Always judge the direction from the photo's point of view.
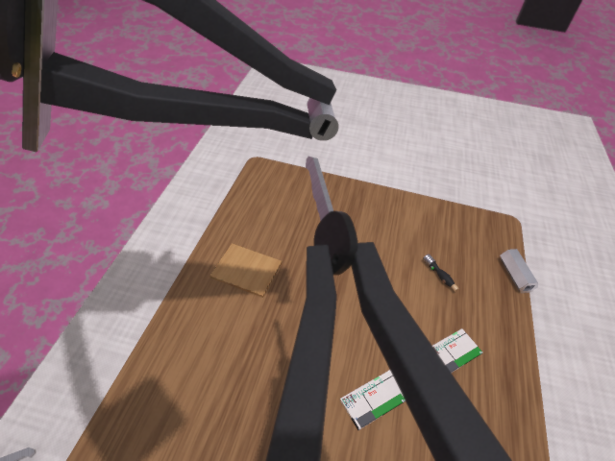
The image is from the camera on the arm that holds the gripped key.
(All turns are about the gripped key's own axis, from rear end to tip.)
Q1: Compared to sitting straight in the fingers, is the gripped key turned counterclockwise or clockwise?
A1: Clockwise
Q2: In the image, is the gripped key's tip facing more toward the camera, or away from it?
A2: Away
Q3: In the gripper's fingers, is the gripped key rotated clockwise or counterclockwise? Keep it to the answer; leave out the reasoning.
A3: Clockwise
